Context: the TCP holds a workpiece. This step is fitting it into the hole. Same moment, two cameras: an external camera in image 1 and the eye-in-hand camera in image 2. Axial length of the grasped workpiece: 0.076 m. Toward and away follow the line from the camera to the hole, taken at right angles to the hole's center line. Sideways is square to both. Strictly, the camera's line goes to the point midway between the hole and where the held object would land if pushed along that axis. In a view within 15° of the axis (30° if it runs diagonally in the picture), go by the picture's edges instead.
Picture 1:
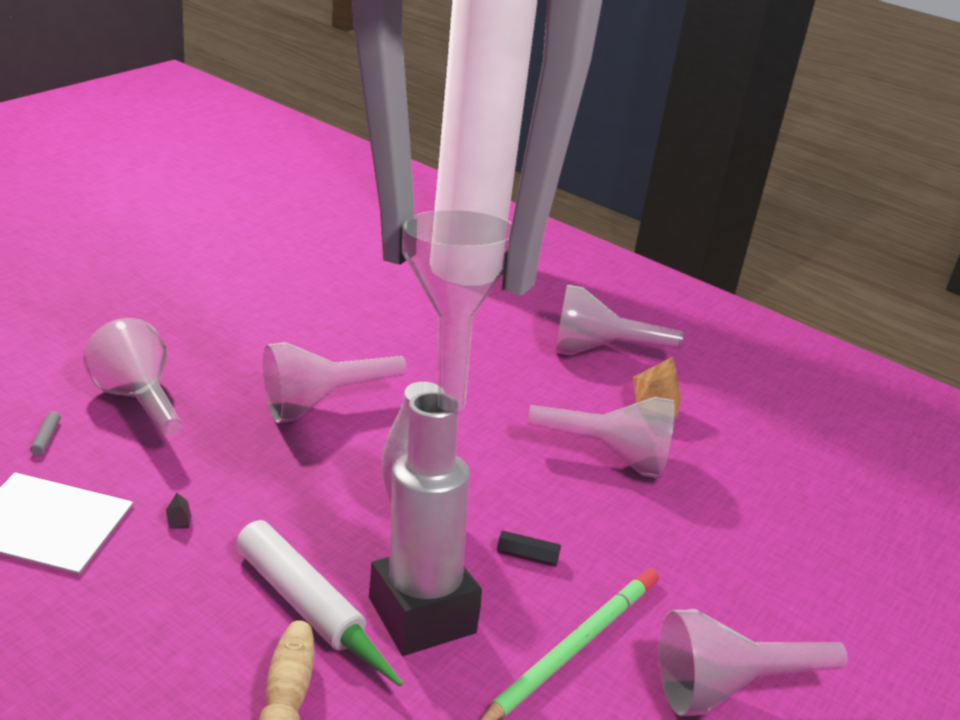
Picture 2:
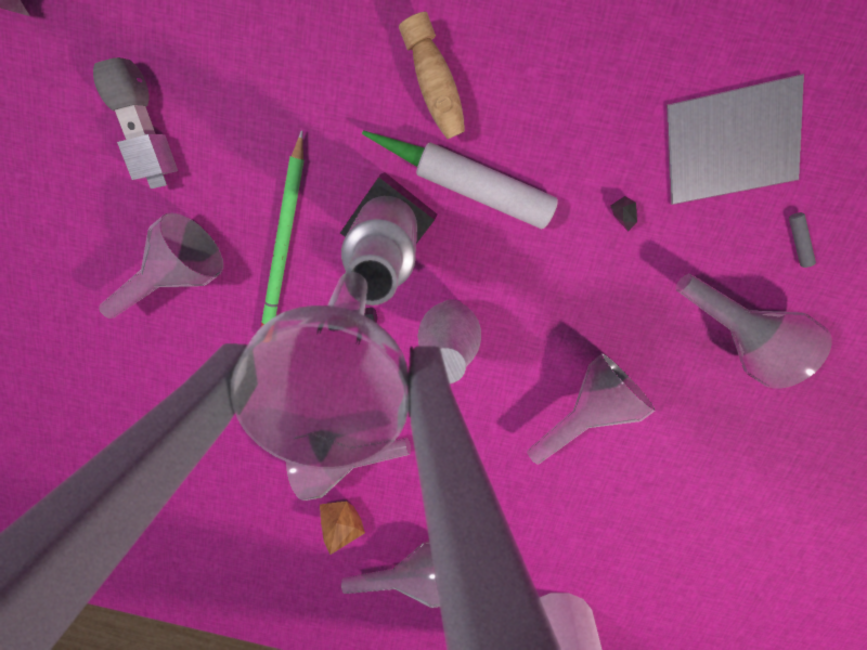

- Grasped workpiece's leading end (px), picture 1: (451, 405)
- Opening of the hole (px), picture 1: (433, 403)
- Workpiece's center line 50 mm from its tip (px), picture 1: (456, 291)
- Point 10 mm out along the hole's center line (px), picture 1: (434, 382)
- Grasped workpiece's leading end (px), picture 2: (352, 285)
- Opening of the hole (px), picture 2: (371, 280)
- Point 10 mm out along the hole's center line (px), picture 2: (368, 290)
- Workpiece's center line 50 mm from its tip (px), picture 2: (335, 350)
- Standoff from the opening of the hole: 0.4 mm
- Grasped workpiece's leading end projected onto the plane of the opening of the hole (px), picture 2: (352, 285)
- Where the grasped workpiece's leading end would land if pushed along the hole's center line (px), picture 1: (451, 406)
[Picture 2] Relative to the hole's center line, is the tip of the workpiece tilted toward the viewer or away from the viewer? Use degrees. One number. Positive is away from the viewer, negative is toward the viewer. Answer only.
-2
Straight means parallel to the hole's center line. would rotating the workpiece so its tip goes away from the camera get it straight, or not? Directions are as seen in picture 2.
yes
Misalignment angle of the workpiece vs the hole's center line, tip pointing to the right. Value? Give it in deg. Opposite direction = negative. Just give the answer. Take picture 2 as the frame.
-2
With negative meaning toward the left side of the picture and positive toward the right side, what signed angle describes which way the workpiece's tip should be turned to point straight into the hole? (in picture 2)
+2°
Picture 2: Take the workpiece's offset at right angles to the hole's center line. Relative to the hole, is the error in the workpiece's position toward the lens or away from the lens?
Away from the lens
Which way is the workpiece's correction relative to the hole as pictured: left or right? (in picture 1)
Left
